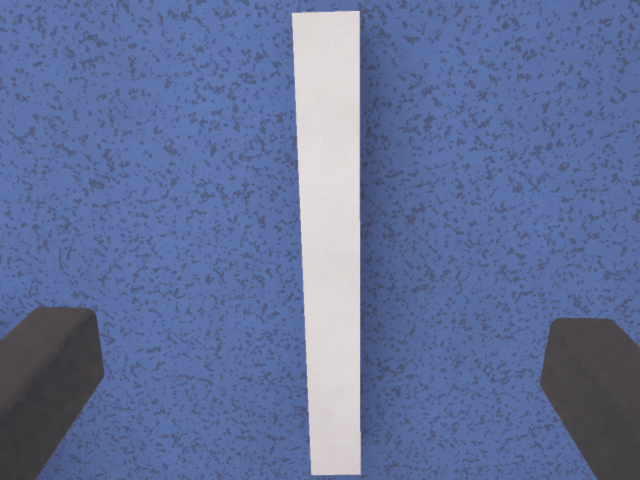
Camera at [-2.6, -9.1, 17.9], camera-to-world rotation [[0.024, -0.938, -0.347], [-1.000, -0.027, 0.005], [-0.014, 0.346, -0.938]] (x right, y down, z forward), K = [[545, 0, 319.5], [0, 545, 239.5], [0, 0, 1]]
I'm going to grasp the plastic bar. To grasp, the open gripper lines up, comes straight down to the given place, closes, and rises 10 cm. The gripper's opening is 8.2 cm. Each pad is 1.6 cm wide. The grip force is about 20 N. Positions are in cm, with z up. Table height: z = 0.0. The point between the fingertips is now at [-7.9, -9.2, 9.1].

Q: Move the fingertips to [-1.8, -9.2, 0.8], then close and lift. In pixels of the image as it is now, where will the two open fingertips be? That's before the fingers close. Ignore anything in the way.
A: [188, 7] and [471, 11]

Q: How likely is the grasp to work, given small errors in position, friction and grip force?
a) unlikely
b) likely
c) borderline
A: b
